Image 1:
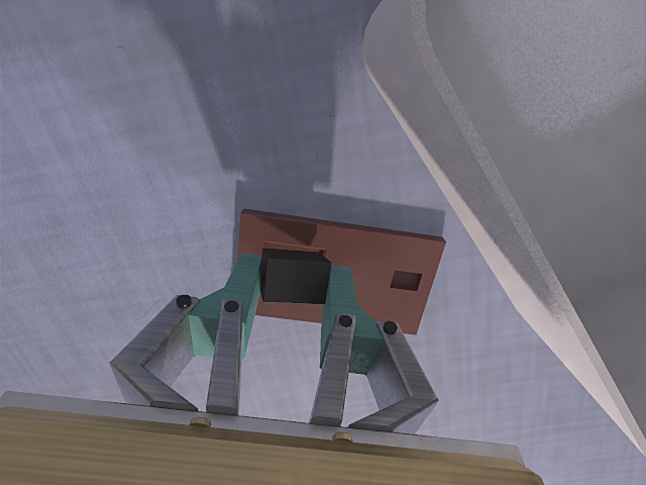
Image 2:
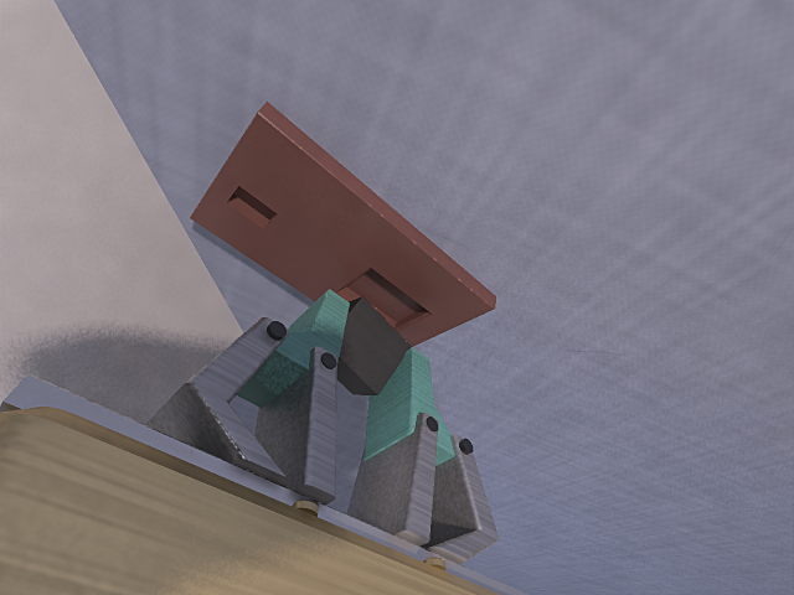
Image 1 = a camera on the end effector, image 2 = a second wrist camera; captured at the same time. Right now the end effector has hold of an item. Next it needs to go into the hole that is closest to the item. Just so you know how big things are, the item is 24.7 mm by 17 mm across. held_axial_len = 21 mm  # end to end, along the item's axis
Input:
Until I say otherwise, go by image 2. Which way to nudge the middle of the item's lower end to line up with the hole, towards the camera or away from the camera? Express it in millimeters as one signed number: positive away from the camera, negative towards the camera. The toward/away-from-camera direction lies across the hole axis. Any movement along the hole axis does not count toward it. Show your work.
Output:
Image 2: leading end at [375, 324], hole at [383, 303]
Image 1: leading end at [289, 268], hole at [291, 265]
Let g be the gap along the axis, d the offset away from image 2's camera, and s the offset to the right in image 2
s ≈ -0.5 mm
In image 2 it looks 8.1 mm out along the axis: 0.79 g + 0.62 d = 8.1
In image 1 it looks 1.6 mm out along the axis: 0.47 g - 0.76 d + 0.45 s = 1.6
Solving: g = 8.2 mm, d = 2.7 mm
So: -2.7

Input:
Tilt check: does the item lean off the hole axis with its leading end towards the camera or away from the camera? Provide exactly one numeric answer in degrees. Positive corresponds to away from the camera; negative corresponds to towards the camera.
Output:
-8

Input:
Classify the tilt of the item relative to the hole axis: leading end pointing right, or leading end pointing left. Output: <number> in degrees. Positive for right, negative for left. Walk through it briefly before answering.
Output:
Leading end at [375, 324]
20 mm back along its center line: [341, 368]
If it were straight, that would be at [360, 373]
The difference has a component of 19.5 px left
At about 3.08 px/mm, that's 19.5 / 3.08 = 6.3 mm
Its tail end leans asin(6.3 / 20) = 18° that way, so its leading end points right
So: 18

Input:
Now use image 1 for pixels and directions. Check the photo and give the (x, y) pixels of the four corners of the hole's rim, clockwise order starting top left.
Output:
[264, 242], [323, 251], [317, 287], [261, 279]

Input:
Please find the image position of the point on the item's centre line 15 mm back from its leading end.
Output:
[295, 277]

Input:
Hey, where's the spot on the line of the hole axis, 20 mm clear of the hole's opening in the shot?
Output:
[288, 288]

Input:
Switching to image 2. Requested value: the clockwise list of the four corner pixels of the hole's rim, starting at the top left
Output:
[338, 293], [371, 270], [428, 313], [393, 331]

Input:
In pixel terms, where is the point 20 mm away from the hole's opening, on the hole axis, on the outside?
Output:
[369, 349]

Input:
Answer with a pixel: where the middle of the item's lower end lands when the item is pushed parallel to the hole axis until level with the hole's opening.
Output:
[380, 307]

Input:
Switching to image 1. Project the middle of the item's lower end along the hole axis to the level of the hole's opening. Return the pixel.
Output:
[290, 260]
